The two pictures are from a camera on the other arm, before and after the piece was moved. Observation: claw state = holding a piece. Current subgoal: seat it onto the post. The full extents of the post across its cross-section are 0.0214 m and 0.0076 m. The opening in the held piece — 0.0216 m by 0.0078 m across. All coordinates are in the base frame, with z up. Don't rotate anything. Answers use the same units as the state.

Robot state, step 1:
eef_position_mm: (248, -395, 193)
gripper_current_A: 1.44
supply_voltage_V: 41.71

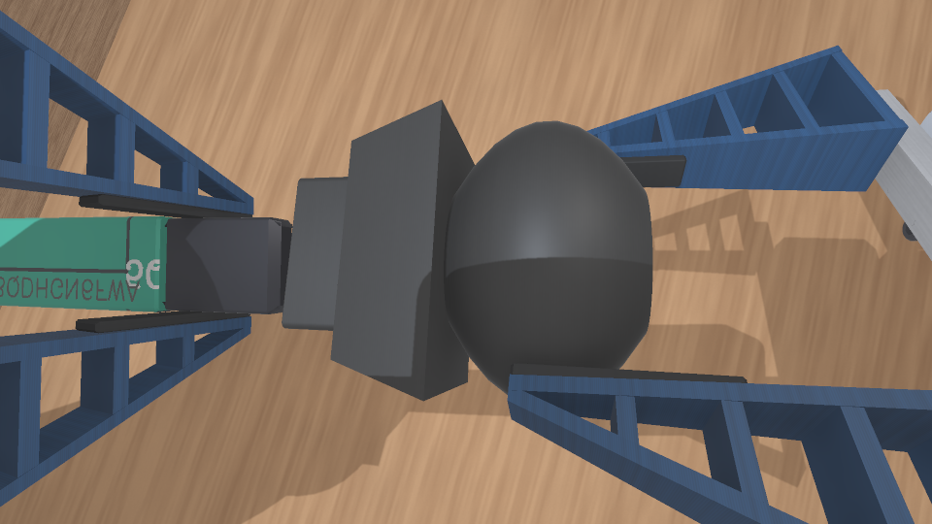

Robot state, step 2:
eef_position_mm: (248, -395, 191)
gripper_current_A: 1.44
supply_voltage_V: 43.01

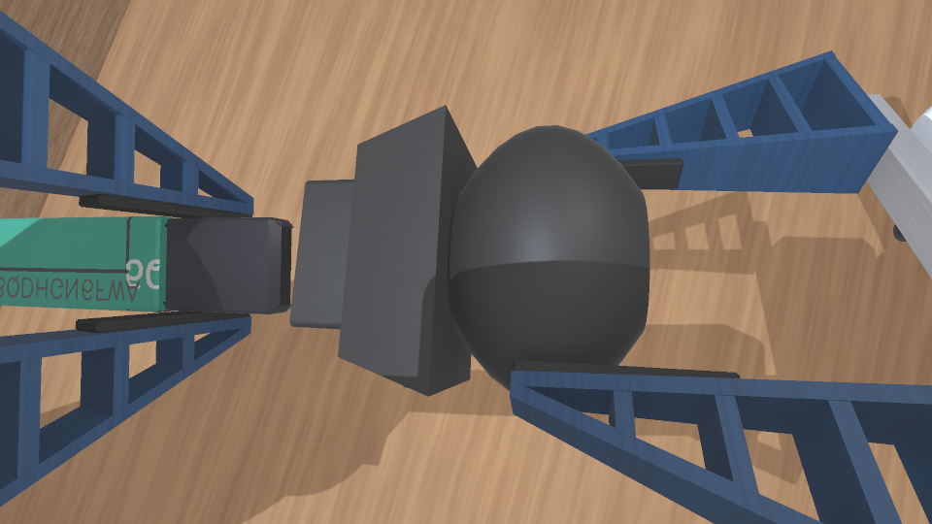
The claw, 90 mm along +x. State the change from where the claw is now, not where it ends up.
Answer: (90, 0, 0)
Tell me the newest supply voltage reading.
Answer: 43.01 V
